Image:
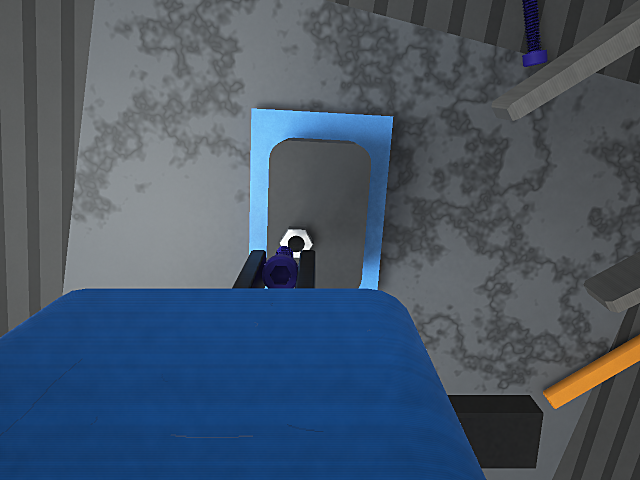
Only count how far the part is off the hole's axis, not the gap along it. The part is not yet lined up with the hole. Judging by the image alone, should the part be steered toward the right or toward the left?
Toward the right
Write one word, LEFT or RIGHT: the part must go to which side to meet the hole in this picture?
RIGHT
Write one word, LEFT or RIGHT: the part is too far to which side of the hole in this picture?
LEFT
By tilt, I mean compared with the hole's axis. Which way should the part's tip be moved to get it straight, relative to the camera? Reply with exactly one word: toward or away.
toward
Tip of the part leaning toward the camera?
No
